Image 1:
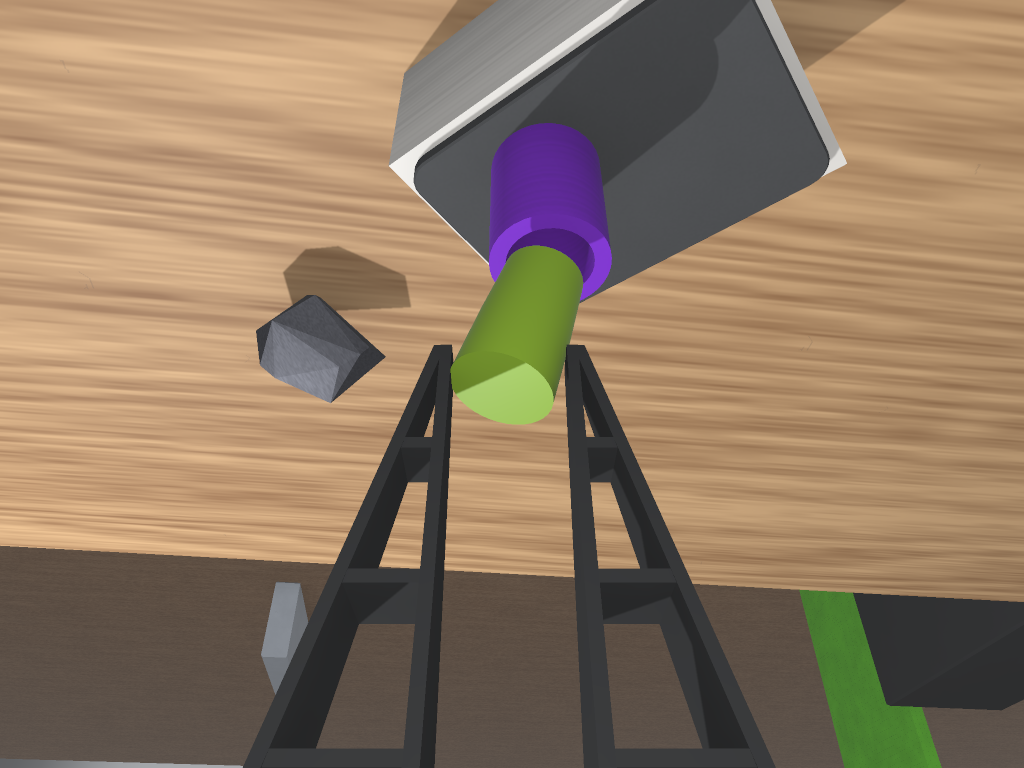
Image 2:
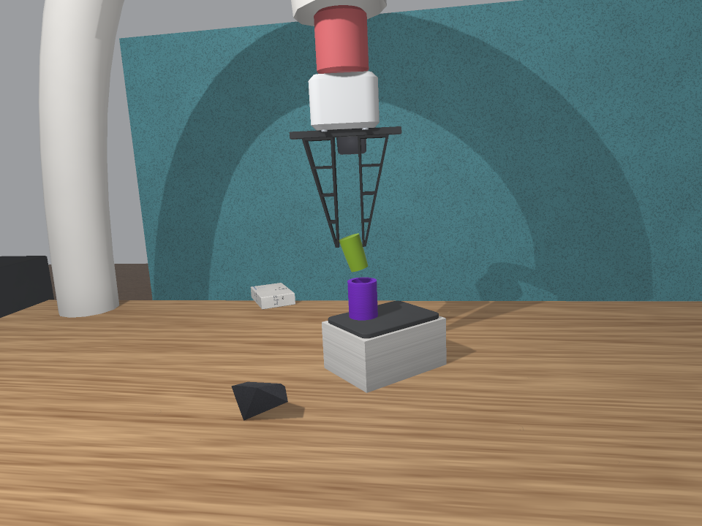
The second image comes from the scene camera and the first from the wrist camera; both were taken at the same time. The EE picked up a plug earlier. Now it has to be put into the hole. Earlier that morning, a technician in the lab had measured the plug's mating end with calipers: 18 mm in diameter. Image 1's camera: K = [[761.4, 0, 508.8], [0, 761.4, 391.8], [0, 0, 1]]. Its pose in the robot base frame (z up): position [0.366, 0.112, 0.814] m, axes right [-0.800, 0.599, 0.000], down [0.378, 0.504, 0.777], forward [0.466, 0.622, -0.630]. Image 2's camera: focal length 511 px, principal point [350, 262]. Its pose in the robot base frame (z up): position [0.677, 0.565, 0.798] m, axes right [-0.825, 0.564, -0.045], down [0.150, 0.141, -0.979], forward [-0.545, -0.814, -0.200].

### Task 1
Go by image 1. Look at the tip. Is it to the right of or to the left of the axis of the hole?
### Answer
left
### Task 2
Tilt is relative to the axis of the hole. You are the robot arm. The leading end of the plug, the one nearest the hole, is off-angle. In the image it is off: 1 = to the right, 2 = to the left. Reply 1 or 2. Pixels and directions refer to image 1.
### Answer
1
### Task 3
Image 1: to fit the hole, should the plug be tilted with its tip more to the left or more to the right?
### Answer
left
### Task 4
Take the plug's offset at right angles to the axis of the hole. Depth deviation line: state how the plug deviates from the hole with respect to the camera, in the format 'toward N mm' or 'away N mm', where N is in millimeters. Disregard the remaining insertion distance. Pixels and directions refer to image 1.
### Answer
toward 5 mm
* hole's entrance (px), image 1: [550, 263]
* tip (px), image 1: [543, 278]
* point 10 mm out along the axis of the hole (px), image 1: [551, 296]
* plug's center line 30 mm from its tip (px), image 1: [500, 389]
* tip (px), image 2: [359, 268]
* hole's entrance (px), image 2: [362, 280]
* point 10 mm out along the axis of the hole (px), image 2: [361, 269]
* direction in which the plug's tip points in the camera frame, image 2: [0.32, 0.93, 0.17]
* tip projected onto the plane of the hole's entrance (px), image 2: [360, 279]
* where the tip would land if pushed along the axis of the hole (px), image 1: [542, 245]
